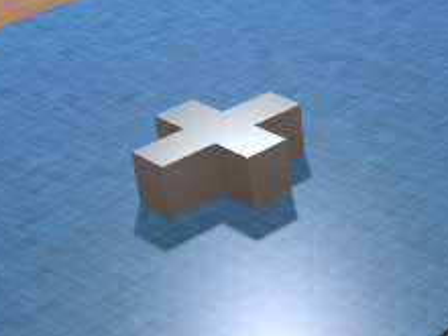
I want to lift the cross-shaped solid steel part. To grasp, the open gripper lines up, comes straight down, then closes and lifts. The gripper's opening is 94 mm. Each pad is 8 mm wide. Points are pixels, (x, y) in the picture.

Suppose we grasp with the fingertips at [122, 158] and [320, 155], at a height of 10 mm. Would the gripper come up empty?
No
